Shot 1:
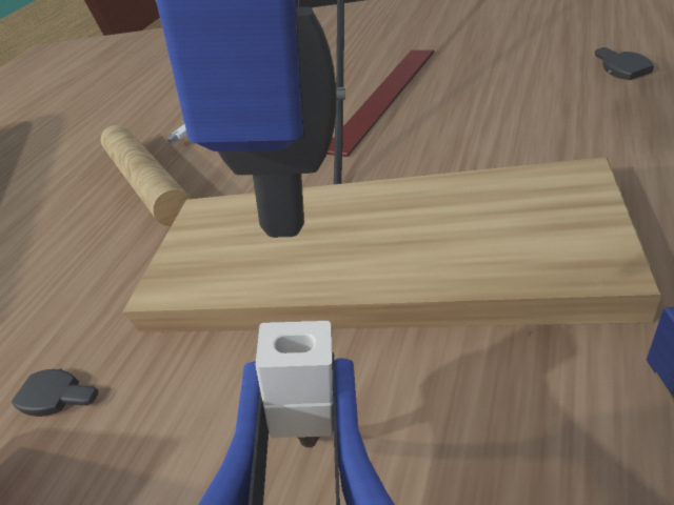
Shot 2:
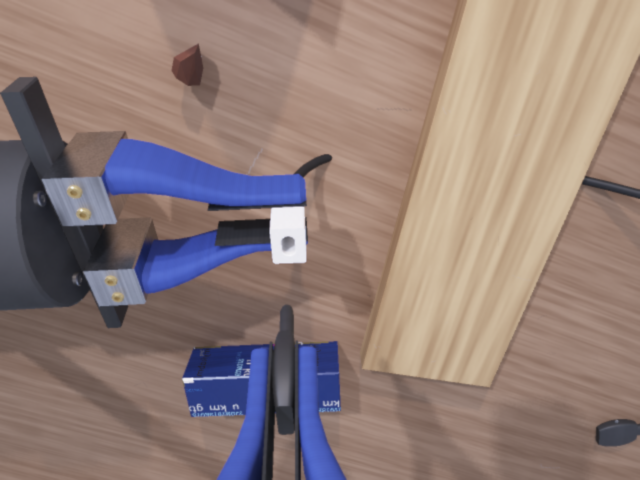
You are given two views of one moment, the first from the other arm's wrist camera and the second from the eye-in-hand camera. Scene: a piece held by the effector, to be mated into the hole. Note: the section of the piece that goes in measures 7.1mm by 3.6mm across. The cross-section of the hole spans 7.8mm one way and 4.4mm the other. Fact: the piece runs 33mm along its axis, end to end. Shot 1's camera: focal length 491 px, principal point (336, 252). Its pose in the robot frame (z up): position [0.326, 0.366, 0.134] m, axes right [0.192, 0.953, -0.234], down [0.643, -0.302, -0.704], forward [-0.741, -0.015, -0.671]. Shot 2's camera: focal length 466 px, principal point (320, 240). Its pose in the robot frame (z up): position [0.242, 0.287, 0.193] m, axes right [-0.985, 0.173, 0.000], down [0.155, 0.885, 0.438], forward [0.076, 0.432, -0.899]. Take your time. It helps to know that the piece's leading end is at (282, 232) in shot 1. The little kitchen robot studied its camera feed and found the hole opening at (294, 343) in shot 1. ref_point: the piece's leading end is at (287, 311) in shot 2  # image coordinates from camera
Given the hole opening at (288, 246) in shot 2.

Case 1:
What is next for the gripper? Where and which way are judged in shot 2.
It's lined up and straight, so guide it straight in.
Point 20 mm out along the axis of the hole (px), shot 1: (286, 268)
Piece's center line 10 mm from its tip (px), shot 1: (277, 178)
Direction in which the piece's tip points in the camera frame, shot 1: [0.01, 0.75, 0.66]
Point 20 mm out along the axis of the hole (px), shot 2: (287, 290)
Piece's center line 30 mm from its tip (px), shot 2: (285, 410)
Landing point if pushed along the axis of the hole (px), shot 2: (288, 246)
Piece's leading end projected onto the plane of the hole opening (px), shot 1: (294, 343)
